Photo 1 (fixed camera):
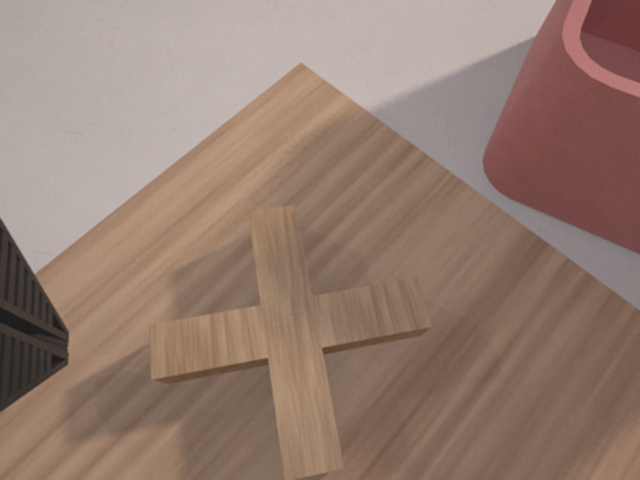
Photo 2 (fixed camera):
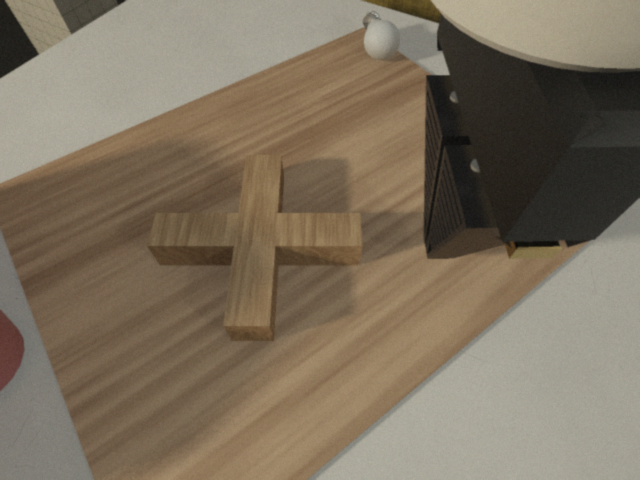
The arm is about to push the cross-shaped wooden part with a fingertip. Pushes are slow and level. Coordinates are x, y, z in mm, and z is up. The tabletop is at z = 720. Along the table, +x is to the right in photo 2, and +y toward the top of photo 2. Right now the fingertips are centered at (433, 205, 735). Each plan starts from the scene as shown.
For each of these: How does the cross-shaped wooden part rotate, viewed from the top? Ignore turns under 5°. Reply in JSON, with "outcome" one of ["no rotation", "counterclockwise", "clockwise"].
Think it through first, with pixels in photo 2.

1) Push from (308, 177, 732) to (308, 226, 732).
Center of mass: (258, 239)
Path: (184, 300) to (200, 217)
Looking along the push, its line passes 33 mm left of the center of mass.
Pushing on the left turns it clockwise.
Answer: {"outcome": "clockwise"}

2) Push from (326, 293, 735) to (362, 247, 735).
Center of mass: (258, 239)
Path: (245, 128) to (301, 184)
Looking along the push, its line passes 38 mm left of the center of mass.
Pushing on the left turns it clockwise.
Answer: {"outcome": "clockwise"}

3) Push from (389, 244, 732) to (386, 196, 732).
Center of mass: (258, 239)
Path: (347, 192) to (346, 266)
Looking along the push, its line passes 47 mm left of the center of mass.
Pushing on the left turns it clockwise.
Answer: {"outcome": "clockwise"}

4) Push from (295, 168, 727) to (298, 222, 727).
Center of mass: (258, 239)
Path: (156, 322) to (184, 228)
Looking along the push, its line passes 43 mm left of the center of mass.
Pushing on the left turns it clockwise.
Answer: {"outcome": "clockwise"}

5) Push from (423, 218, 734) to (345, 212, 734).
Center of mass: (258, 239)
Path: (413, 227) to (265, 237)
Looking along the push, its line passes 1 mm left of the center of mass.
That leaves almost no lever to turn it.
Answer: {"outcome": "no rotation"}

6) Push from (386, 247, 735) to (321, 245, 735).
Center of mass: (258, 239)
Path: (341, 184) to (227, 186)
Looking along the push, its line passes 32 mm right of the center of mass.
Pushing on the right turns it counterclockwise.
Answer: {"outcome": "counterclockwise"}

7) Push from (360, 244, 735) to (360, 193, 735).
Center of mass: (258, 239)
Path: (296, 188) to (293, 268)
Looking along the push, its line passes 20 mm left of the center of mass.
Pushing on the left turns it clockwise.
Answer: {"outcome": "clockwise"}
